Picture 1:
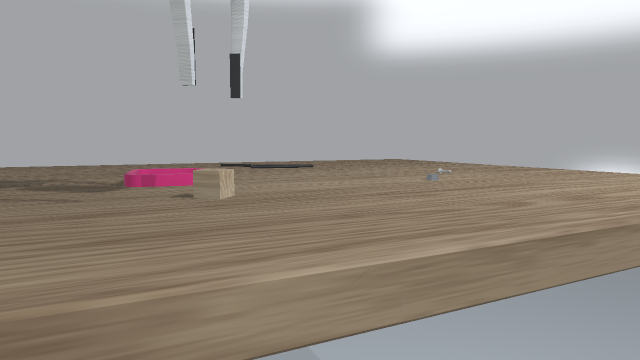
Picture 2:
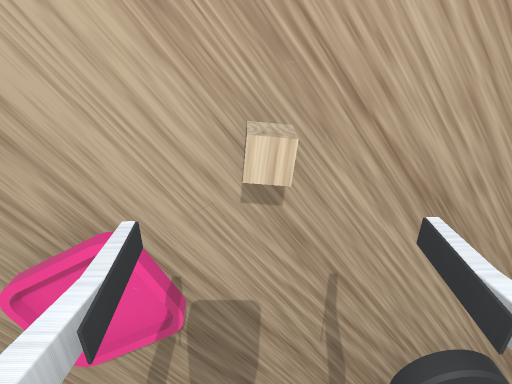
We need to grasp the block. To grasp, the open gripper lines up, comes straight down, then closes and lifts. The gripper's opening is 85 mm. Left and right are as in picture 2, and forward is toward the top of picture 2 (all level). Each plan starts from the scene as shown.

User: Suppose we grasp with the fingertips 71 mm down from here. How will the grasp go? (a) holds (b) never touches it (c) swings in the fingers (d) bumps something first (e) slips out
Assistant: a

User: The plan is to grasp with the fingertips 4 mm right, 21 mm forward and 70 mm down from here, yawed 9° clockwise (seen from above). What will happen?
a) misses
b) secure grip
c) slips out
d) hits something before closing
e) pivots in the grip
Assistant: a

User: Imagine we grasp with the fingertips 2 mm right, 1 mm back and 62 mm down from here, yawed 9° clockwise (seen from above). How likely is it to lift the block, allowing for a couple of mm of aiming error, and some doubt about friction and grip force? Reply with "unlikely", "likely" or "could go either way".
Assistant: could go either way

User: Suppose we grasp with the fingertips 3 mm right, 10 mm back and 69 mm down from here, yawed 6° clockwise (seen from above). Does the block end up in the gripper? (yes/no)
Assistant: yes

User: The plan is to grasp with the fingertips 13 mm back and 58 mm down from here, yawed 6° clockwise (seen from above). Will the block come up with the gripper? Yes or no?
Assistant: No

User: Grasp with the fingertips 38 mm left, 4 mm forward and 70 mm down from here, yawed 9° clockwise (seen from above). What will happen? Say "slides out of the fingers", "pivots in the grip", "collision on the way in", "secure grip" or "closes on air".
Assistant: collision on the way in

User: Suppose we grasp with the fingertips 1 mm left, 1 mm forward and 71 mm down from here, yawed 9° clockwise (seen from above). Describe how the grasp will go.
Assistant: It's held firmly, and lifts cleanly.

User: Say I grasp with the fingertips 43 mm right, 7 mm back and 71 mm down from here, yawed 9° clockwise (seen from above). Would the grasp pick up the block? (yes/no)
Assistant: no

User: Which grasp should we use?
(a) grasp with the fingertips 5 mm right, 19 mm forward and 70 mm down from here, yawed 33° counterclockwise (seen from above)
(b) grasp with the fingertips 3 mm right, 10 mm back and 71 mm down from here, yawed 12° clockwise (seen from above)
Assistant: (b)

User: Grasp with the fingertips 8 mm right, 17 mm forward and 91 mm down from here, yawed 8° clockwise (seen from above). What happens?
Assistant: A finger hits the table on the way in.
